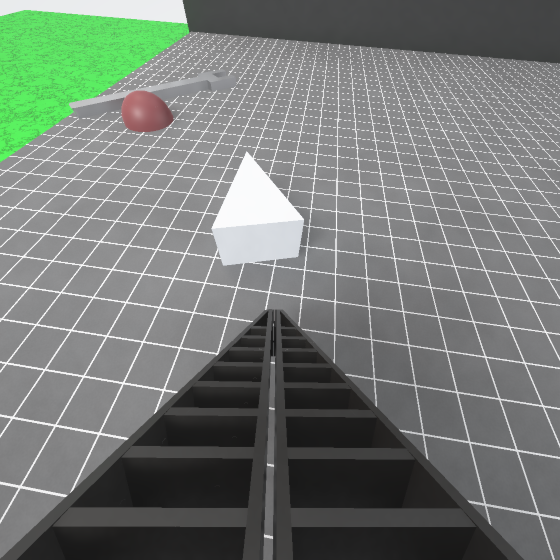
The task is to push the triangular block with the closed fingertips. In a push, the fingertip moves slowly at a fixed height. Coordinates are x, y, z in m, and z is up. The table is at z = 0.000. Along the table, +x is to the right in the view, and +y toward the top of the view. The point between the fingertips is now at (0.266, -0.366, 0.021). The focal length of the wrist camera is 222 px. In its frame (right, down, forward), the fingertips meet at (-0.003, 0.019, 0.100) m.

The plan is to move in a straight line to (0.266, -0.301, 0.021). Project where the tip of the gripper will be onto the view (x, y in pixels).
(275, 220)

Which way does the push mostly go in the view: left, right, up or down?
up

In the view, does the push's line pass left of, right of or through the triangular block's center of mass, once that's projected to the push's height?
Right of it

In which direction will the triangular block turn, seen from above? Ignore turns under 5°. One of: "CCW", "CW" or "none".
CCW

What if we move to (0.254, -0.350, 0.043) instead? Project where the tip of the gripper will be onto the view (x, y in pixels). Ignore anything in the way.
(246, 265)

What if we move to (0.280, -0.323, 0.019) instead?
(299, 250)

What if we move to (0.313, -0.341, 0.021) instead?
(365, 277)

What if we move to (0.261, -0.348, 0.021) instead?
(264, 288)
